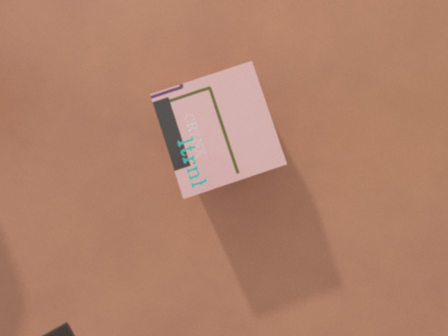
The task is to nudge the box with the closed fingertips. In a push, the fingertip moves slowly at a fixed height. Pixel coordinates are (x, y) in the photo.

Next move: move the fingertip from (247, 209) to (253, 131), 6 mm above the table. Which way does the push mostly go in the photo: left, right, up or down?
up

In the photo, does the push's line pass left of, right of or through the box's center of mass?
Right of it

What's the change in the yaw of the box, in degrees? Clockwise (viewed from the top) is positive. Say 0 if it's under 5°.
-38
